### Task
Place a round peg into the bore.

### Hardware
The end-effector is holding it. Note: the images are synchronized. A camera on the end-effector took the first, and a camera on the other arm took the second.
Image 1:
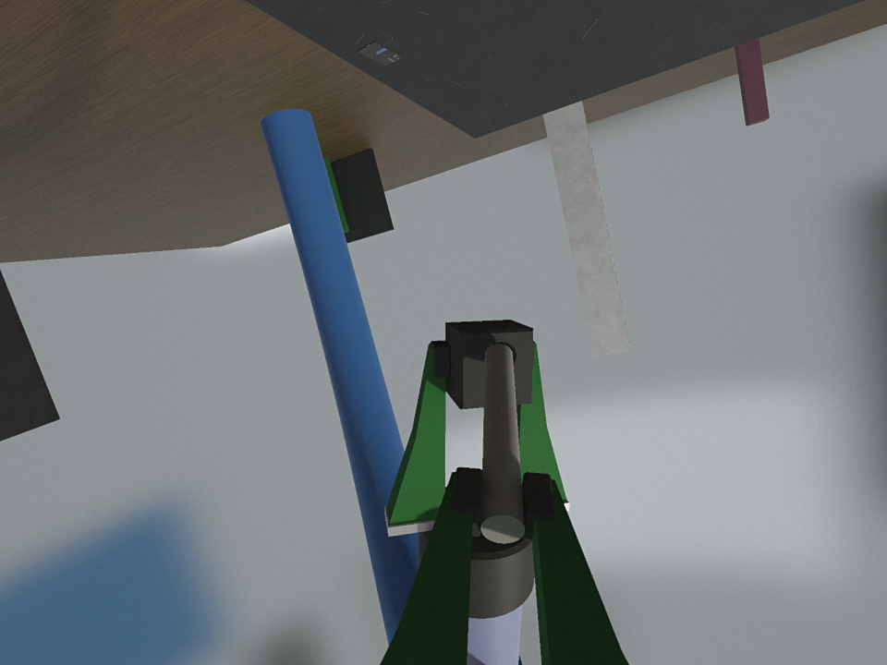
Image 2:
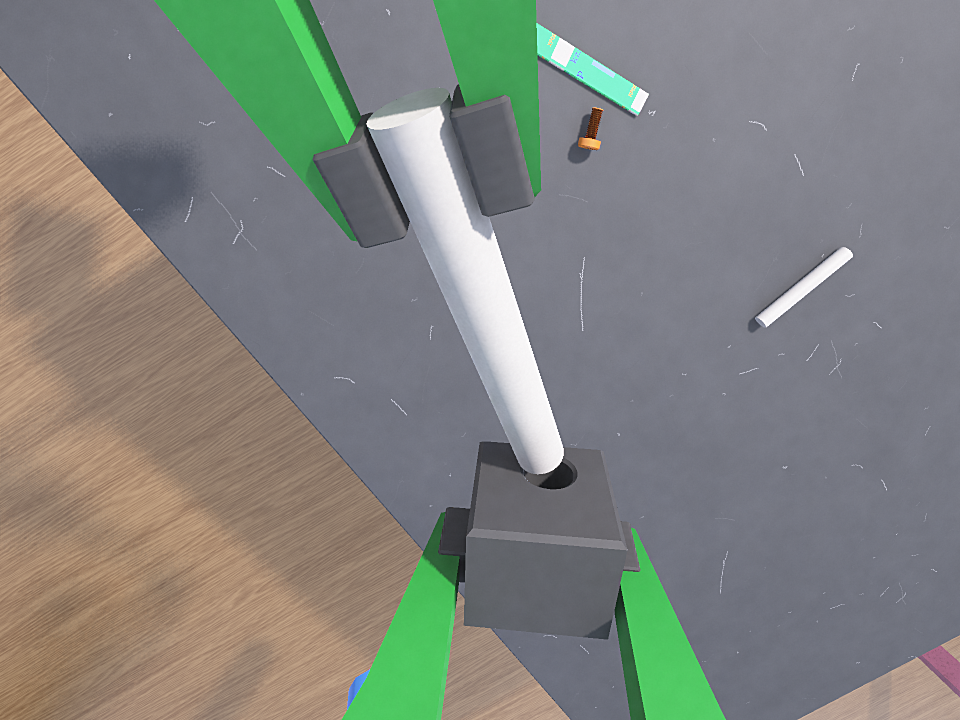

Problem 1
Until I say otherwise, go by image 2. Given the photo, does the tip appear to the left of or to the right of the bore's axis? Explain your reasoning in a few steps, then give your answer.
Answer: Tip at (540, 453), bore at (548, 470)
Gap along the axis ≈ 3.9 mm
Pushed straight in, it lands at (539, 465)
Its miss has a component of 10.1 px to the left
Scale that way ≈ 3.94 px/mm
Offset = 10.1 / 3.94 = 2.6 mm
So: left
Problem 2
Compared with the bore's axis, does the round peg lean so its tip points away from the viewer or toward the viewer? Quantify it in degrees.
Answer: away, 23°
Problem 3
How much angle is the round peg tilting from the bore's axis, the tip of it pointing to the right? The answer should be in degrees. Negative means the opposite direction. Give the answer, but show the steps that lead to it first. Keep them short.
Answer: Tip at (540, 453)
50 mm back along its center line: (484, 308)
If it were straight, that would be at (560, 259)
The difference has a component of 64.3 px to the left
At about 5.02 px/mm, that's 64.3 / 5.02 = 12.8 mm
Its rear end leans asin(12.8 / 50) = 15° that way, so its tip points to the right
So: 15
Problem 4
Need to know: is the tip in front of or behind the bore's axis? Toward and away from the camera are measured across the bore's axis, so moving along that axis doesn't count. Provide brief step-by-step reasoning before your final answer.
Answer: Image 2: tip at (540, 453), bore at (548, 470)
Image 1: tip at (498, 355), bore at (500, 356)
Let g be the gap along the axis, d the offset away from image 2's camera, and s the offset to the right in image 2
s ≈ -2.6 mm
In image 2 it looks 3.9 mm out along the axis: 0.8 g + 0.61 d + 0.01 s = 3.9
In image 1 it looks 0.0 mm across the axis (down is positive): -0.88 d - 0.47 s = 0.0
Solving: g = 3.8 mm, d = 1.4 mm
So: behind
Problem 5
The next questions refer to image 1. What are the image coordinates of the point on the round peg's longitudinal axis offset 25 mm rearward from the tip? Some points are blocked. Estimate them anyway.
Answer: (499, 390)
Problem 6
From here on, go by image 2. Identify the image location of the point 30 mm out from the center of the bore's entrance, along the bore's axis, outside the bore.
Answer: (560, 364)
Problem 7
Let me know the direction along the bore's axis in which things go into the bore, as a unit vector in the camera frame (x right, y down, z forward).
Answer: [-0.03, 0.90, 0.43]
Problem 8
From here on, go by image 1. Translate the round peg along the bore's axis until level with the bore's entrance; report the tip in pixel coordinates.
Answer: (495, 353)
